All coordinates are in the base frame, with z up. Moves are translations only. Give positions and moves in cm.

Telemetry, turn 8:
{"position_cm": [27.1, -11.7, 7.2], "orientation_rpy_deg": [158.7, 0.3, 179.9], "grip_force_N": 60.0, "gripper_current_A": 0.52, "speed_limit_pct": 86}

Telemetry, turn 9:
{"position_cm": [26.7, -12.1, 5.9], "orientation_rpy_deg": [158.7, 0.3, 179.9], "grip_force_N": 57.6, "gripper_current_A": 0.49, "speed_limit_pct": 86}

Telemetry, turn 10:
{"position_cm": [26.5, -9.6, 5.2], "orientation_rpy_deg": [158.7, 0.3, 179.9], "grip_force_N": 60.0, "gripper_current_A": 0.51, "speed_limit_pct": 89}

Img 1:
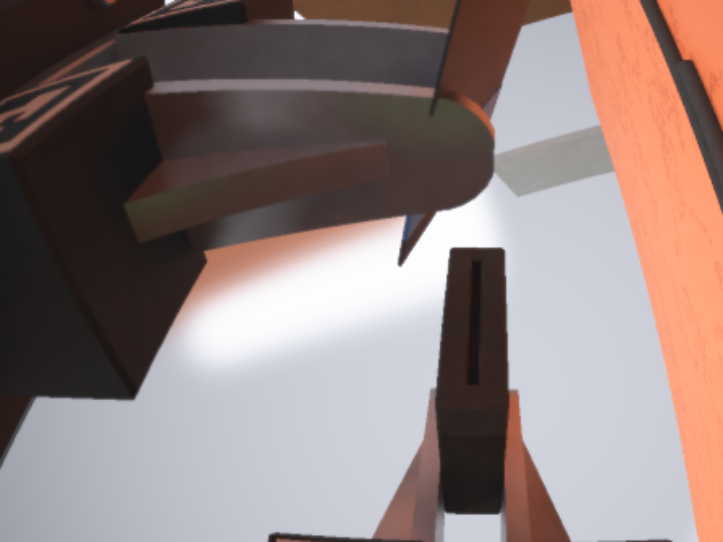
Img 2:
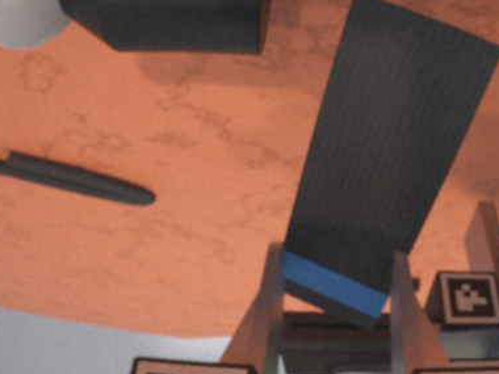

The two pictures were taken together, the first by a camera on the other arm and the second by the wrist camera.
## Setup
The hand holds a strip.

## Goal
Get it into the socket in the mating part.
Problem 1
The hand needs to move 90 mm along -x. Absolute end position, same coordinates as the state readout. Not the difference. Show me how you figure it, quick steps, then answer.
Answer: Now at [26.5, -9.6, 5.2]
Move by [-9.0, 0.0, 0.0]
x: 26.5 - 9.0 = 17.5
y: -9.6 + 0.0 = -9.6
z: 5.2 + 0.0 = 5.2
Answer: [17.5, -9.6, 5.2]
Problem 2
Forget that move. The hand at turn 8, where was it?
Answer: [27.1, -11.7, 7.2]
